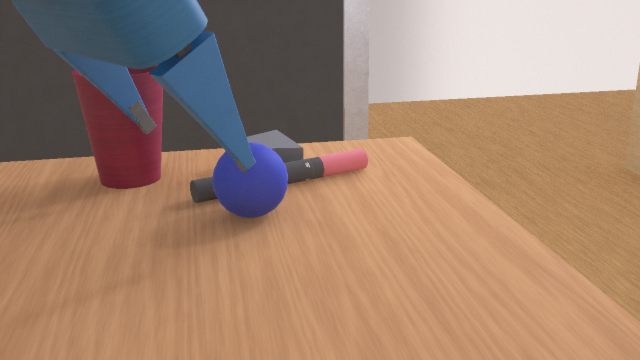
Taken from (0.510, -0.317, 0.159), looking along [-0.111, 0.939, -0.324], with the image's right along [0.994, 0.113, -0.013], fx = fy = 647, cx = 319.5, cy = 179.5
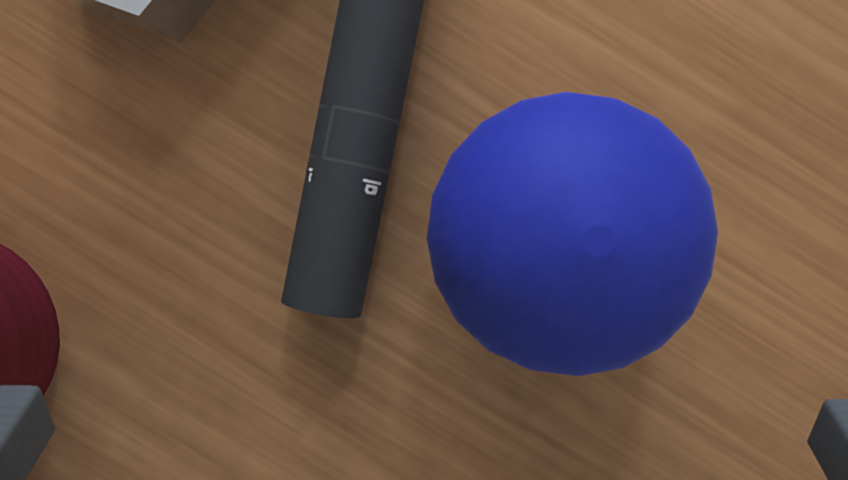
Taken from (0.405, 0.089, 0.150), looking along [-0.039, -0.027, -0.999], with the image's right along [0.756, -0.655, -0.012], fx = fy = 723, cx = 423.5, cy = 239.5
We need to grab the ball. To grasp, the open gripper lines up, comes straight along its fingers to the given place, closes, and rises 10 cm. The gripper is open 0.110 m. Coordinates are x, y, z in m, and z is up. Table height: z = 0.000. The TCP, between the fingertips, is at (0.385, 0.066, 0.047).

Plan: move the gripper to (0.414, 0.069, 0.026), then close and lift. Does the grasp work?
Yes

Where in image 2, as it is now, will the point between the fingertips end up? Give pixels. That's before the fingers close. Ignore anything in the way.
(548, 258)
